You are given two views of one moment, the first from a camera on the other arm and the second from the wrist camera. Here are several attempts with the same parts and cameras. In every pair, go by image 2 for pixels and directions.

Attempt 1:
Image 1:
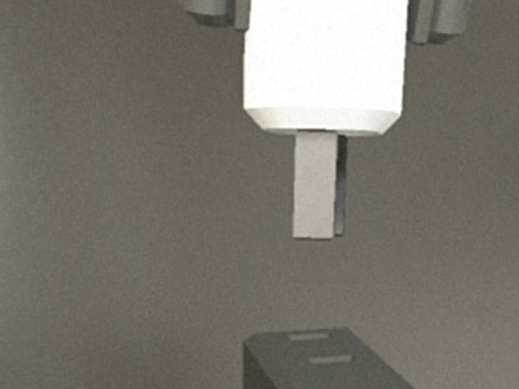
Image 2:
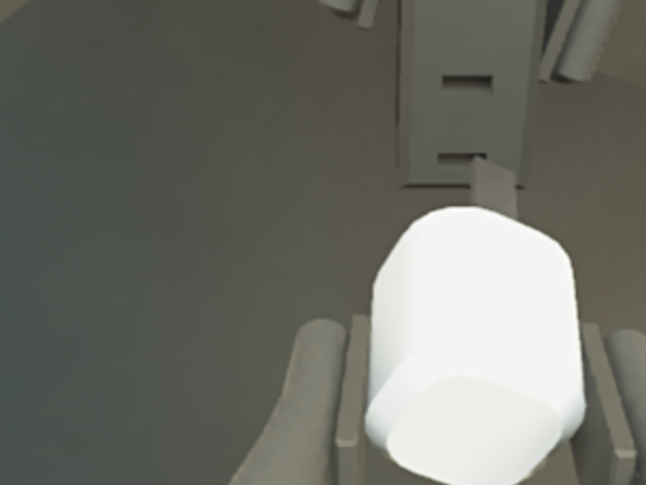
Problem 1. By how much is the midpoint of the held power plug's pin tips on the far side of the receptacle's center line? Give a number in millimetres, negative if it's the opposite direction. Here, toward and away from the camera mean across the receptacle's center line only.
2.9
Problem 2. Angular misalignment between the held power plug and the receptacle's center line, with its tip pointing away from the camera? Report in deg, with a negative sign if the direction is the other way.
-7

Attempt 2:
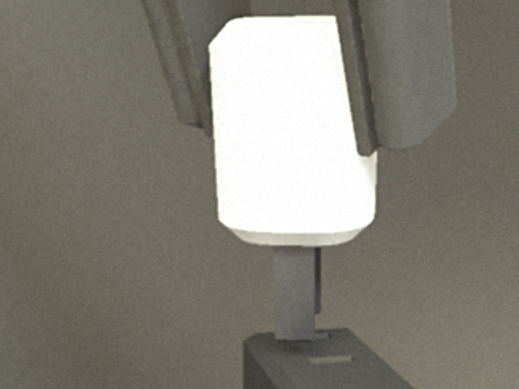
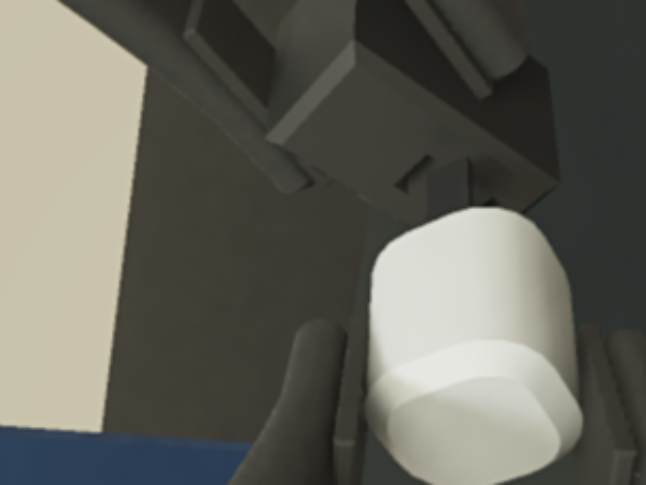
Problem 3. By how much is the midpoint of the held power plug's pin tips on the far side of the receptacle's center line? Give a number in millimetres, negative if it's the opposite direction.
-2.7
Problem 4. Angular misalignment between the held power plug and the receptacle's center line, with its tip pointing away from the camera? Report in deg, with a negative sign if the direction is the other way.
5

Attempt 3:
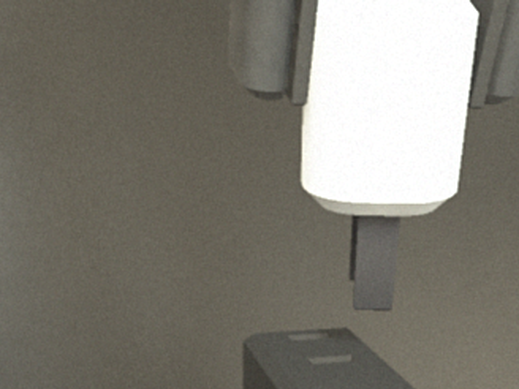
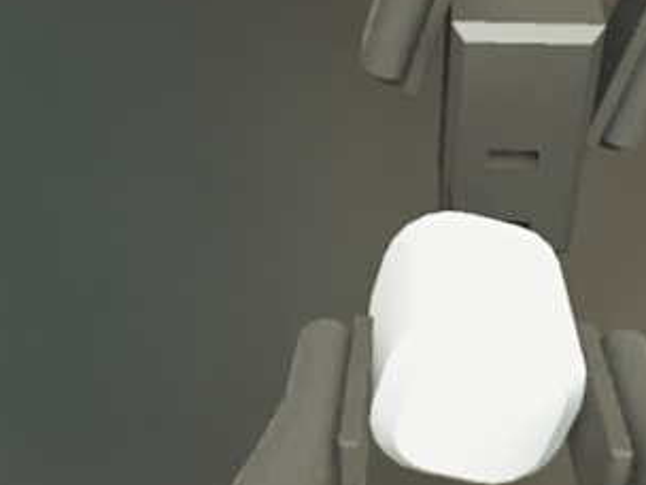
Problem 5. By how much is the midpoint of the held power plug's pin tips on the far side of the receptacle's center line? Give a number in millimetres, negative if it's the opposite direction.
-0.9
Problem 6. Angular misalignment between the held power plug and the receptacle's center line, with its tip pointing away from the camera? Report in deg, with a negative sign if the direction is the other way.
7

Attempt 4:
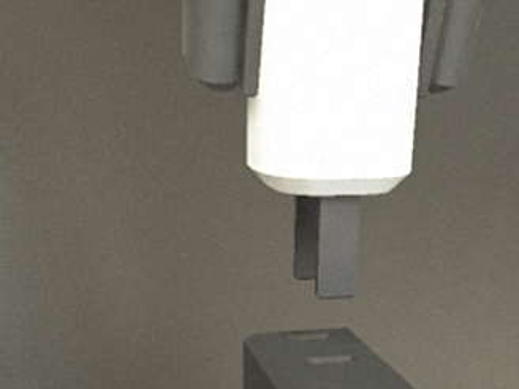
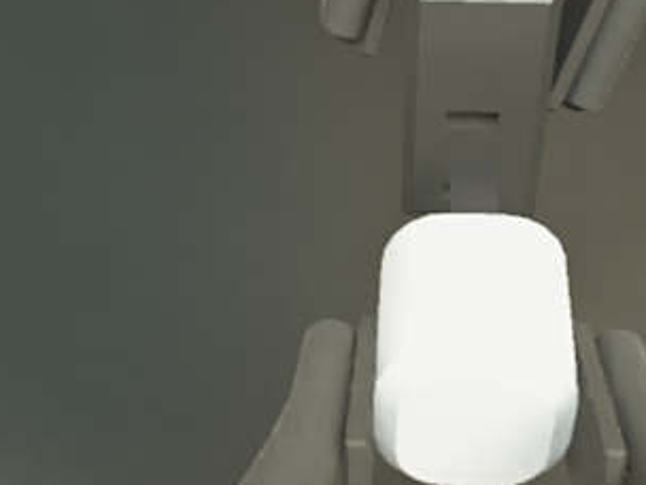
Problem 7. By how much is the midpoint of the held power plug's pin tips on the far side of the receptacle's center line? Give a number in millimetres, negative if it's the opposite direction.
0.0
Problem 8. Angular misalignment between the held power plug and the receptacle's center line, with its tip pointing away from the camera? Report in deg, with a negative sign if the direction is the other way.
0

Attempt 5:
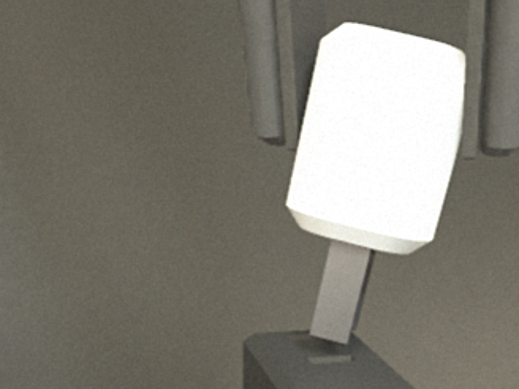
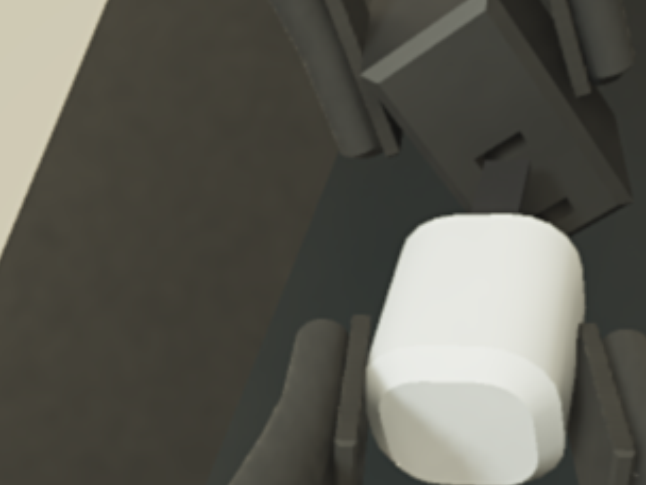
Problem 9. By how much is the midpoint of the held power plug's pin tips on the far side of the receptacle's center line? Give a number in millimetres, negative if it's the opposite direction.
0.7
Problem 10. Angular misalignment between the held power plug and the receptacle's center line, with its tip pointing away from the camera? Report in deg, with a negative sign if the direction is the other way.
-6
